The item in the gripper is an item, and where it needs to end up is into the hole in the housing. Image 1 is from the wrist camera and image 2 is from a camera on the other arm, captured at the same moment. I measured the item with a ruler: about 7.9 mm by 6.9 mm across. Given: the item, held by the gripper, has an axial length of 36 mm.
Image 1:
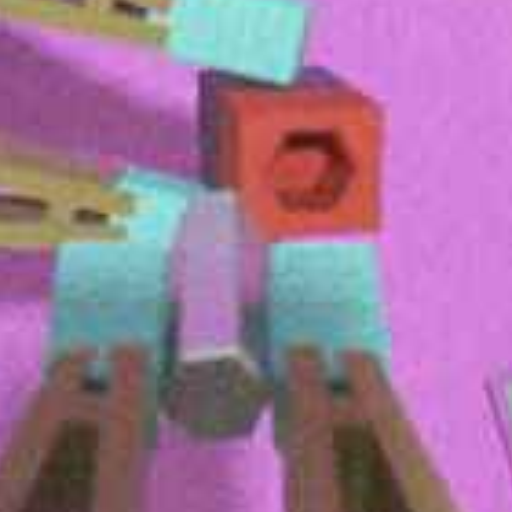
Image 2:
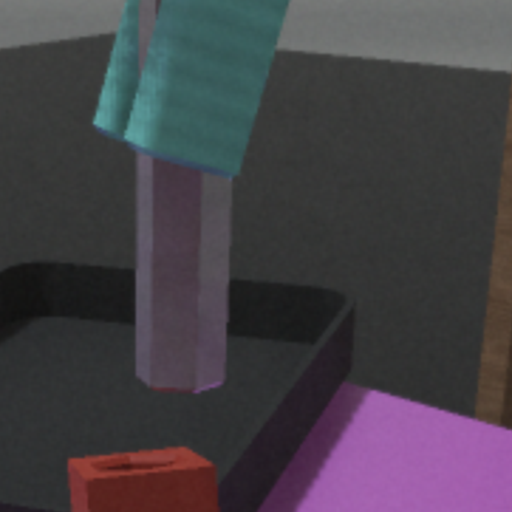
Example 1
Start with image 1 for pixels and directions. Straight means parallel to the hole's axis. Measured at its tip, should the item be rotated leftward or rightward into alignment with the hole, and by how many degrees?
Leftward, 10.5°
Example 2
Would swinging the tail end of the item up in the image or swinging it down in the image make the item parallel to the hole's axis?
up
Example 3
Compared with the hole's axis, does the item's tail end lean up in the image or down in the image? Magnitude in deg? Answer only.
down, 3.4 deg
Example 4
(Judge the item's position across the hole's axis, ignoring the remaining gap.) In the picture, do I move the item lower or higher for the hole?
Move it higher in the picture.
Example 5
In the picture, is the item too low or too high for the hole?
It's too low in the picture.
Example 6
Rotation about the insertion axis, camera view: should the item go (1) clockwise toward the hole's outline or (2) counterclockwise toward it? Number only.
1
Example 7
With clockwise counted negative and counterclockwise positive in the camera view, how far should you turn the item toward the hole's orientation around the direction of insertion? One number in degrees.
-7.9°
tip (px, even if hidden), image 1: [216, 227]
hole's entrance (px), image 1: [312, 173]
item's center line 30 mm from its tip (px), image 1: [216, 364]
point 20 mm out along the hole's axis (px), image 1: [371, 230]
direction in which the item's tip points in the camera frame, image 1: [0.04, -0.28, 0.96]
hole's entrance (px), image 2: [138, 462]
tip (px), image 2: [179, 383]
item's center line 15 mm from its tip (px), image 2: [183, 207]
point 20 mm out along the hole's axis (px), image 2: [121, 251]
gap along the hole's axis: 8 mm
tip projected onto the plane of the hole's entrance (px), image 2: [186, 476]
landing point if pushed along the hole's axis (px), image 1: [200, 204]
